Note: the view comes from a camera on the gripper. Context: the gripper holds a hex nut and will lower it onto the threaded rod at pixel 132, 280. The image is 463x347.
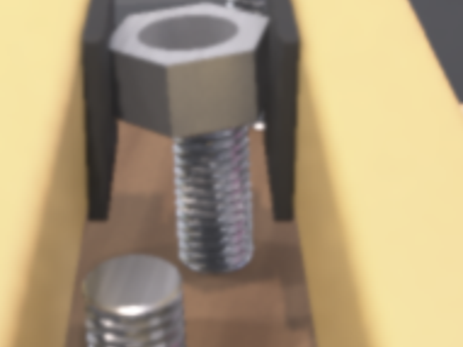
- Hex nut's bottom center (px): (193, 104)
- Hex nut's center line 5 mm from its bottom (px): (190, 62)
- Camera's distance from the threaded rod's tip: 12.2 cm
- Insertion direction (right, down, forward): [0.05, 0.90, 0.43]
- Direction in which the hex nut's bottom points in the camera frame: [0.07, 0.92, 0.39]
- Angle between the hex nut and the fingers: 90 deg
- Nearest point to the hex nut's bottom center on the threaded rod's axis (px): (126, 211)
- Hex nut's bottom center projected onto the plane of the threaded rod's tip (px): (196, 166)
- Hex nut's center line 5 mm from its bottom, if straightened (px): (191, 63)

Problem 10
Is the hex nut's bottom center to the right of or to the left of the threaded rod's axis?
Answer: Right

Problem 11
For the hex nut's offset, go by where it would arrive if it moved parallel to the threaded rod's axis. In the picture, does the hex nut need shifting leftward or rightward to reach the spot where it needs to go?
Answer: It needs shifting leftward.

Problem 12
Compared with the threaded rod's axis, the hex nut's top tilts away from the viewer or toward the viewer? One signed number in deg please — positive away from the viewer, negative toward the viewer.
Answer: +3

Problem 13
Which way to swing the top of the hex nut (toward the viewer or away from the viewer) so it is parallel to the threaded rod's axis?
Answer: Toward

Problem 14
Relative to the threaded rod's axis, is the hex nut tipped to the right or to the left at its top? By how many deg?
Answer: Left, 1 deg

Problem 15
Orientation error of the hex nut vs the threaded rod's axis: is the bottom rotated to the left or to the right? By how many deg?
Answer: Right, 1 deg

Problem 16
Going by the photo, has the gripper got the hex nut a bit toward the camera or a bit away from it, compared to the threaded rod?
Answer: A bit away from the camera, 21.7 mm.

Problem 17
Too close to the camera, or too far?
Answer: Too far.
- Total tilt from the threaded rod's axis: 3 deg
